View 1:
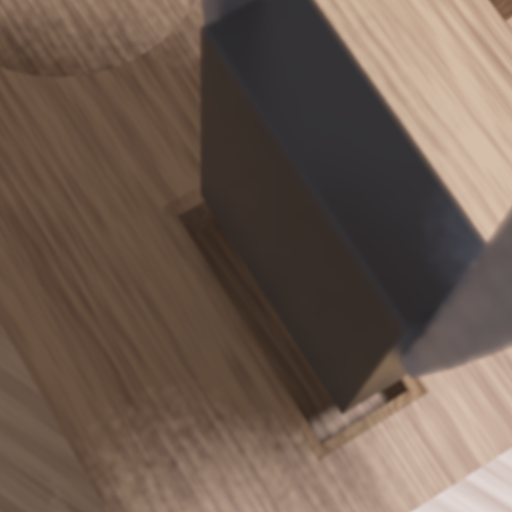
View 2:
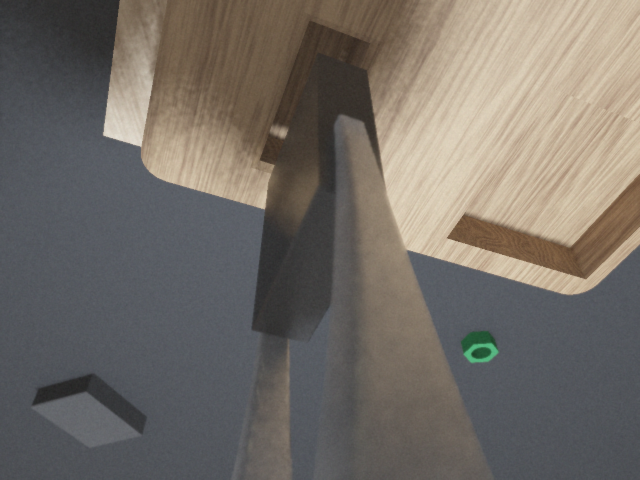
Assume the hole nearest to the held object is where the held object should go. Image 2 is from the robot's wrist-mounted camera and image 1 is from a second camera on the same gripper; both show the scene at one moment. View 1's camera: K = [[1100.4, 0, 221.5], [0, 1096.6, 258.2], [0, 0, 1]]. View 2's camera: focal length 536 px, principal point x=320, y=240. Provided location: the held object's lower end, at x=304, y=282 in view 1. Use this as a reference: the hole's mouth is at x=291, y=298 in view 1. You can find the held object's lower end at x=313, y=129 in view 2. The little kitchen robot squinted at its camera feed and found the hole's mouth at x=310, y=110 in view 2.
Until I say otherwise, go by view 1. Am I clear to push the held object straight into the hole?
Yes. It's lined up and straight, so guide it straight in.
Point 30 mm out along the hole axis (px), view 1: x=308, y=239
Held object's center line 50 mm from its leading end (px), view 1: x=345, y=157
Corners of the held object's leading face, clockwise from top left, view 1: x=205, y=197, x=268, y=162, x=407, y=370, x=342, y=411
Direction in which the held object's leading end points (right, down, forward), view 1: [-0.02, 0.30, 0.96]
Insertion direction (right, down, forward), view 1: [-0.02, 0.30, 0.95]
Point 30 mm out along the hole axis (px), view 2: x=309, y=173
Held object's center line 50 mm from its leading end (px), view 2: x=312, y=262
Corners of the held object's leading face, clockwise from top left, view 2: x=319, y=54, x=364, y=70, x=309, y=191, x=270, y=180
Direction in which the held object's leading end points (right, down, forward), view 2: [0.00, -0.67, 0.74]
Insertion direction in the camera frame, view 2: [-0.01, -0.67, 0.74]
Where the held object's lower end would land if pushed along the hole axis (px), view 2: x=313, y=113
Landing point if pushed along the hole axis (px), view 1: x=299, y=297
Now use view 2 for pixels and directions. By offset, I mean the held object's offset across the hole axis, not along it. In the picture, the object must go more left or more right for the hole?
More left
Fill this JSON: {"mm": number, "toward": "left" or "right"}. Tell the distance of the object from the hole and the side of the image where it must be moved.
{"mm": 0.9, "toward": "left"}
